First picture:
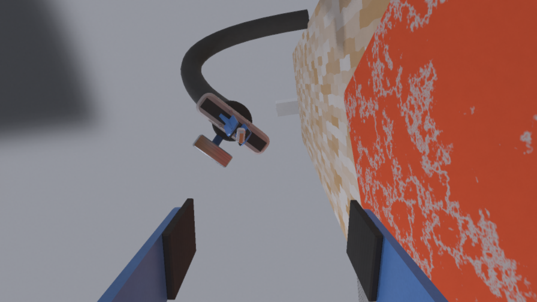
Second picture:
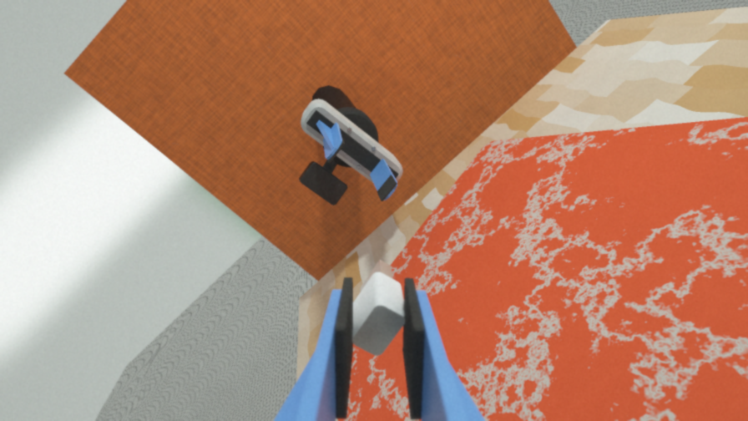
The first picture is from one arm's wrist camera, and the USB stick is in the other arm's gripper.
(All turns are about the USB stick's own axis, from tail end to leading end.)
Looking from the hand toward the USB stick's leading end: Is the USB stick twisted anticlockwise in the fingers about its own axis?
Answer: no
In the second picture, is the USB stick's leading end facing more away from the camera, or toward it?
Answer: away
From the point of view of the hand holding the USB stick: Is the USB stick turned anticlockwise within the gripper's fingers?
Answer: no
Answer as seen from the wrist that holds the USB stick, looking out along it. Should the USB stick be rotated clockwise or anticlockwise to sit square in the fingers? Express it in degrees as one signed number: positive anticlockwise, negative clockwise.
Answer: 32
